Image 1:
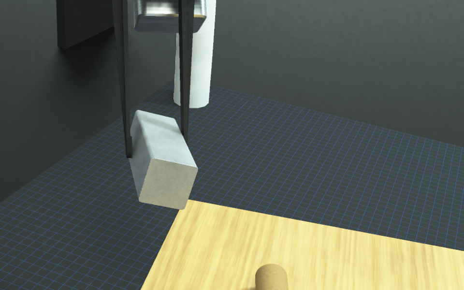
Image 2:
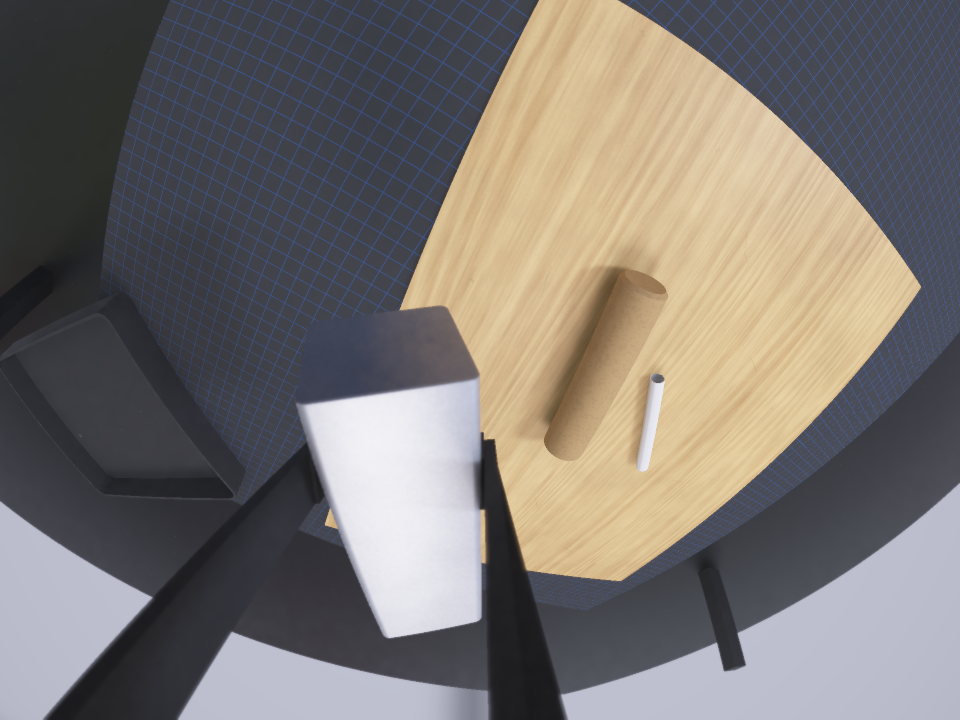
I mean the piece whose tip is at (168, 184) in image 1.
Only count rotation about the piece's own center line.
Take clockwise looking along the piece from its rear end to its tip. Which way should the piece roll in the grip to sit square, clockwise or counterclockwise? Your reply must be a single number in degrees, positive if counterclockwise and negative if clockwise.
-14.9

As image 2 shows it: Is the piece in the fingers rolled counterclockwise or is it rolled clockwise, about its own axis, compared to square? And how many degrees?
Counterclockwise, 14.9 deg

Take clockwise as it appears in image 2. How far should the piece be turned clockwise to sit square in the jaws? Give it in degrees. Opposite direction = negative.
14.9

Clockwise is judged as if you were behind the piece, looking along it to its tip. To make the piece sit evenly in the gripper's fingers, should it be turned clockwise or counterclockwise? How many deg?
Clockwise, 14.9 deg
